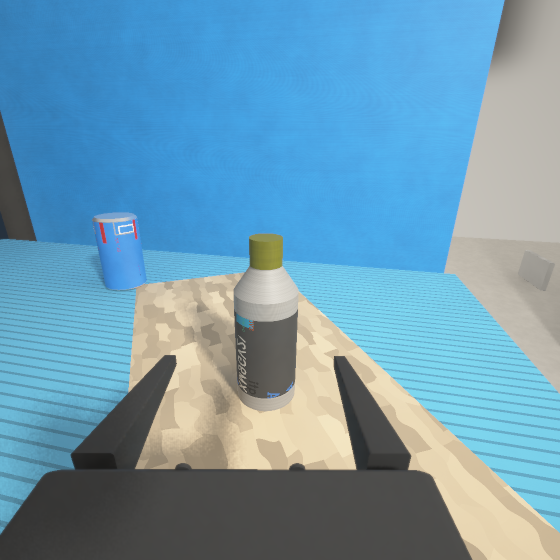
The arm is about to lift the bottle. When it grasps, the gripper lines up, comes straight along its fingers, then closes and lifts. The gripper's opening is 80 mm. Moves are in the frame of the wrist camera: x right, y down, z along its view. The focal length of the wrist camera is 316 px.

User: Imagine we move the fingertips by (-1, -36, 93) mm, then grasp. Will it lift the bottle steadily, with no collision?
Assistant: No.

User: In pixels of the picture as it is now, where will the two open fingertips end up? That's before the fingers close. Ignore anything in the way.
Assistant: (213, 284) and (312, 285)

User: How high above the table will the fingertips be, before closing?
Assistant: 122 mm

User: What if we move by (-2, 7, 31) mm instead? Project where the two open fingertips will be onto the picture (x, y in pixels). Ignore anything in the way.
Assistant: (190, 358) and (322, 358)

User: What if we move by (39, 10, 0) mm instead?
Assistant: (253, 378) and (410, 379)
